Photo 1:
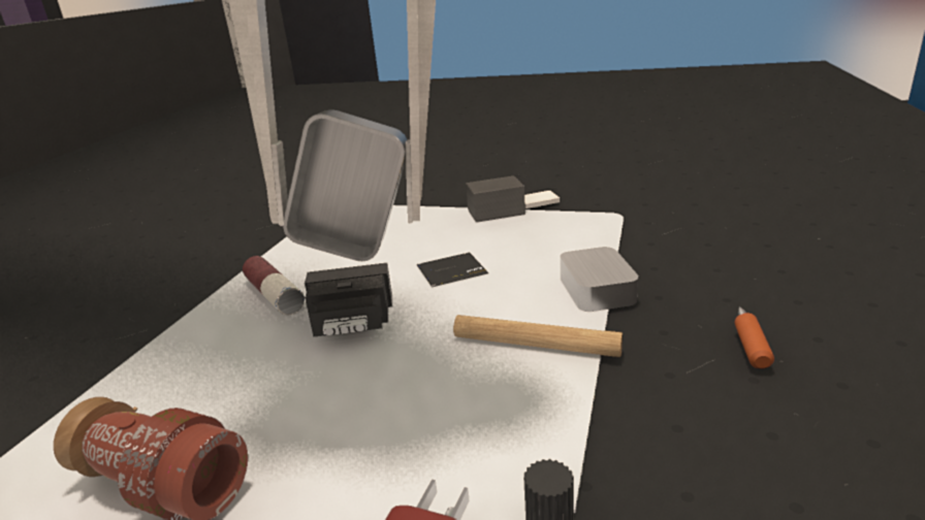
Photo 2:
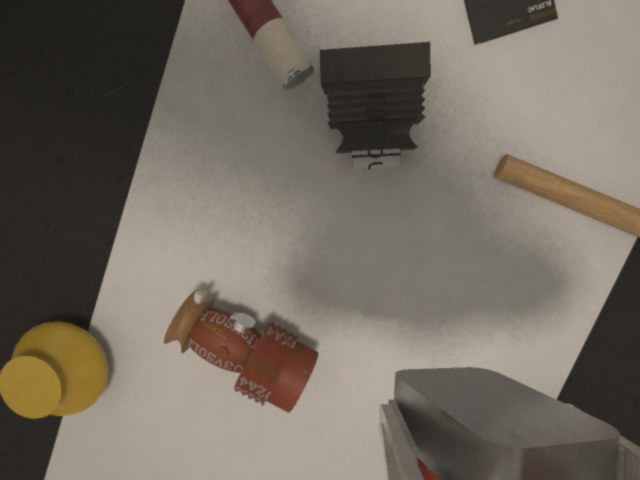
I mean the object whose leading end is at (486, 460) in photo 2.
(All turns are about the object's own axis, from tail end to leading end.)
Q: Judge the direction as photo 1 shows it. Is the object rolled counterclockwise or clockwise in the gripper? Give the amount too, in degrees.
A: clockwise, 17°
